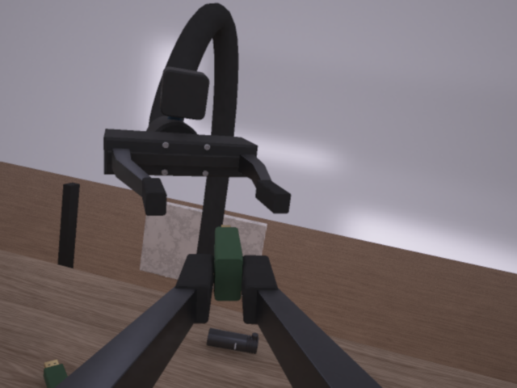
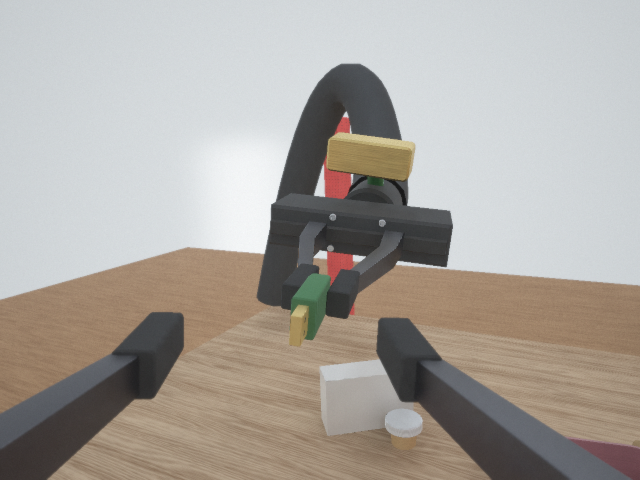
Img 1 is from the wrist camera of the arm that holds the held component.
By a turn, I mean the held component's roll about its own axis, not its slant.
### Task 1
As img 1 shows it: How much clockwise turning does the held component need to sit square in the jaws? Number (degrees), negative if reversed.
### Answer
0
